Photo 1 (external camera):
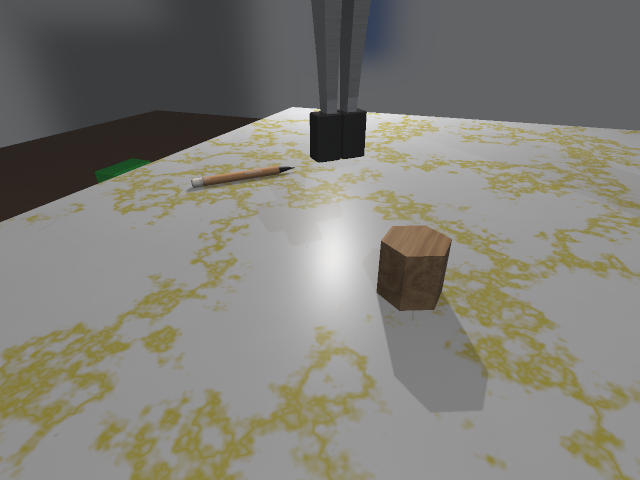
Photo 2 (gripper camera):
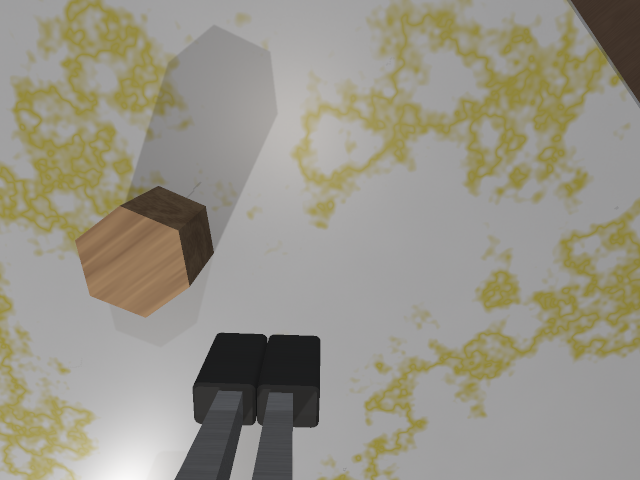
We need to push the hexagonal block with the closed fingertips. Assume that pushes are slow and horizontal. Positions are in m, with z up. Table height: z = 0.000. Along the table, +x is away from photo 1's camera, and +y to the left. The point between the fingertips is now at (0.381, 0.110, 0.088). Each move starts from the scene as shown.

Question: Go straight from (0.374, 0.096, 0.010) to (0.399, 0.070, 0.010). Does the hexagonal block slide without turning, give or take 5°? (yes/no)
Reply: yes

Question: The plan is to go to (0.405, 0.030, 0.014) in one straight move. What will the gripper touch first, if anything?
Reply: The hexagonal block

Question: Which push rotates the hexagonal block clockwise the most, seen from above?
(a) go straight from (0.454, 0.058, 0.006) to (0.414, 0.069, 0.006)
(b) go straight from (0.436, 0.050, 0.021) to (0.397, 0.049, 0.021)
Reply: (b)

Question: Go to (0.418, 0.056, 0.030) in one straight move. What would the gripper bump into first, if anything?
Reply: The hexagonal block
